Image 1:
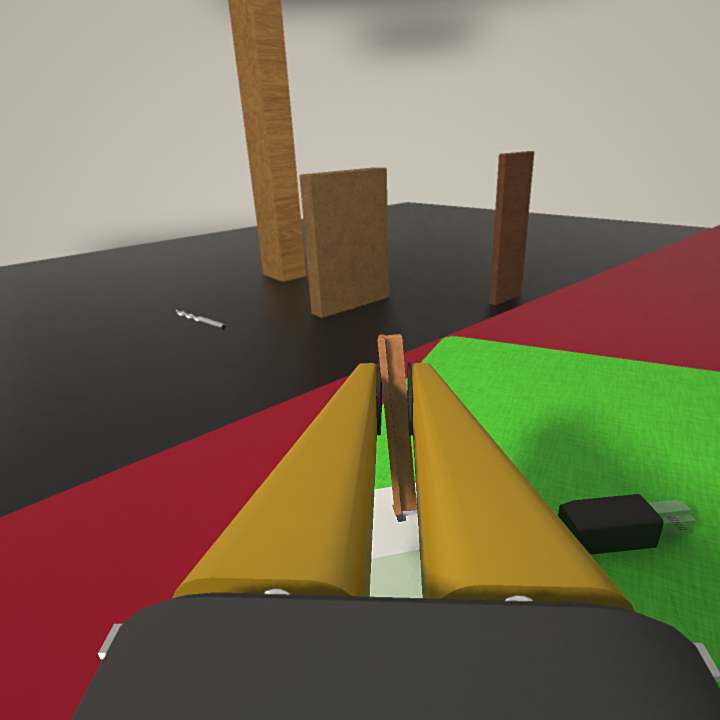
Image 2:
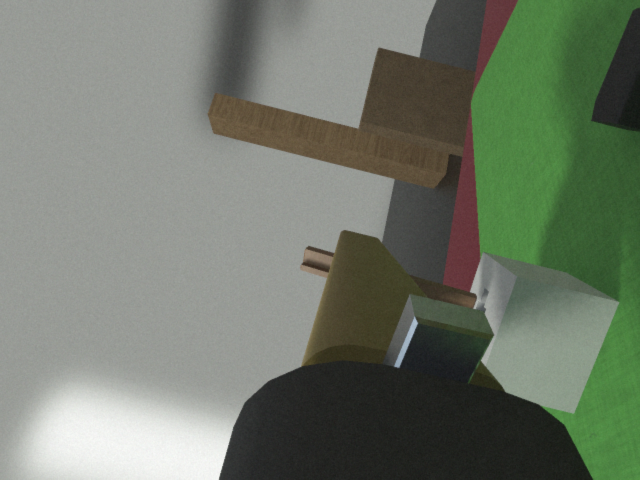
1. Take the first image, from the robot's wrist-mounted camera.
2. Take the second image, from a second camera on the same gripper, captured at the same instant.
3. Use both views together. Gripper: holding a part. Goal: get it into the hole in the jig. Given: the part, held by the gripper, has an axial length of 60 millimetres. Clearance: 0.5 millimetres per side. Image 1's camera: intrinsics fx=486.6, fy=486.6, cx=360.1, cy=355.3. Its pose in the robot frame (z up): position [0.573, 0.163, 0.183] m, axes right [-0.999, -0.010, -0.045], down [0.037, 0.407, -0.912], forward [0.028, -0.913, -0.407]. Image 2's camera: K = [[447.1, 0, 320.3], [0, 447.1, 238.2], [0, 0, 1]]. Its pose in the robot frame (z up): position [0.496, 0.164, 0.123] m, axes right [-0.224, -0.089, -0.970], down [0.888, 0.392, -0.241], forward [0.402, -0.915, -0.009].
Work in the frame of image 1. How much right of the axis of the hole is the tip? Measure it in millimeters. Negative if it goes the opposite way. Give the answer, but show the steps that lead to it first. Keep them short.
Tip at [405, 509], hole at [407, 511]
Gap along the axis ≈ 3.6 mm
Pushed straight in, it lands at [406, 517]
Its miss has a component of 1.3 px left
Scale that way ≈ 2.9 px/mm
Offset = 1.3 / 2.9 = 0.4 mm
Final answer: -0.4
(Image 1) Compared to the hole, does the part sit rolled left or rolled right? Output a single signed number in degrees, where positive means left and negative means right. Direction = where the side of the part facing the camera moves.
+15
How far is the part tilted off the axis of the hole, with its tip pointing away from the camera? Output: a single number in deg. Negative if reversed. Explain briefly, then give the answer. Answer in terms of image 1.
If it were straight, the part would be seen about 48° from end-on
It's seen about 61° from end-on
Its rear end leans 61 - 48 = 13° away from the camera, so its tip points toward the camera
Final answer: -13
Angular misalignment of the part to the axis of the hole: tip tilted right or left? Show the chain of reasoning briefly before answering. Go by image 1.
Tip at [405, 509]
50 mm back along its center line: [392, 366]
If it were straight, that would be at [404, 378]
The difference has a component of 12.3 px left
At about 3.24 px/mm, that's 12.3 / 3.24 = 3.8 mm
Its rear end leans asin(3.8 / 50) = 4° that way, so its tip points right
Final answer: right
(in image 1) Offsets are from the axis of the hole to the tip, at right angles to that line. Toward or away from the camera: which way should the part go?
Away from the camera
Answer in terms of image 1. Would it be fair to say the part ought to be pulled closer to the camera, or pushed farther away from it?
pushed
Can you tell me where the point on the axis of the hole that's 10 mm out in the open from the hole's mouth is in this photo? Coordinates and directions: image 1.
[407, 488]
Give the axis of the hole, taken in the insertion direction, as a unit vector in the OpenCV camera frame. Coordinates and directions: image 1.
[0.05, 0.91, 0.41]
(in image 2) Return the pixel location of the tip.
[473, 306]
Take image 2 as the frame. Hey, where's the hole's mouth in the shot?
[482, 301]
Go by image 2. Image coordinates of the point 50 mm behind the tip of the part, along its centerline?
[331, 264]
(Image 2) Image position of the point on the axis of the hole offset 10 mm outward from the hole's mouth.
[454, 294]
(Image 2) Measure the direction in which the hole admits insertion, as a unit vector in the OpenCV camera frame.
[0.97, 0.24, 0.01]
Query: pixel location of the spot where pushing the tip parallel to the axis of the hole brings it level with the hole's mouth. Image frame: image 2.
[484, 308]
